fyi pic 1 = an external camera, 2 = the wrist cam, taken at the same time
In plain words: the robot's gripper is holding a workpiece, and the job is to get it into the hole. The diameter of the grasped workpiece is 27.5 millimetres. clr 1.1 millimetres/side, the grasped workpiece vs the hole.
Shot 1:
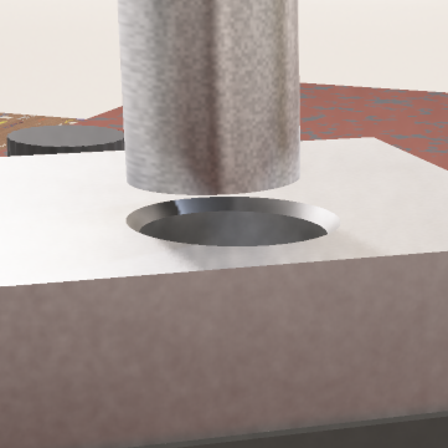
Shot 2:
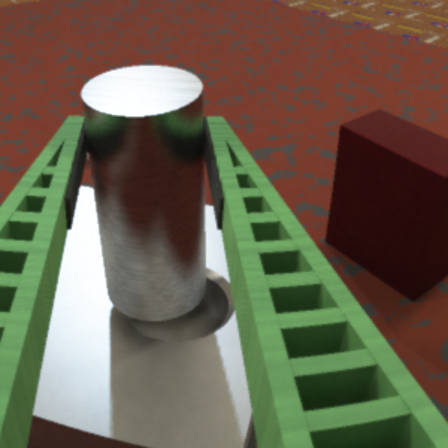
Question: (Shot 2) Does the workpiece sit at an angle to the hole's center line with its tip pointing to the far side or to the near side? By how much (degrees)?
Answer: Far side, 1 degree
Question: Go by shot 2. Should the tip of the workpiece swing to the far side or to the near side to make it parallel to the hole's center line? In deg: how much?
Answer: Near side, 1 degree
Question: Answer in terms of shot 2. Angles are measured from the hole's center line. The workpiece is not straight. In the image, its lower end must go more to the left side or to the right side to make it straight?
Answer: left
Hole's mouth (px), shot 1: (233, 219)
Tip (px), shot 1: (213, 177)
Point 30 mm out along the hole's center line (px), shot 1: (234, 21)
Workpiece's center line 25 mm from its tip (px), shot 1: (208, 12)
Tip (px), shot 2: (156, 286)
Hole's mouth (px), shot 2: (176, 299)
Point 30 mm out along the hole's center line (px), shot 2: (175, 217)
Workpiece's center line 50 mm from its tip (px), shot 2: (145, 132)
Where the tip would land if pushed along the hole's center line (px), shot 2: (156, 300)
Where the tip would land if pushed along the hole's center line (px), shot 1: (213, 213)
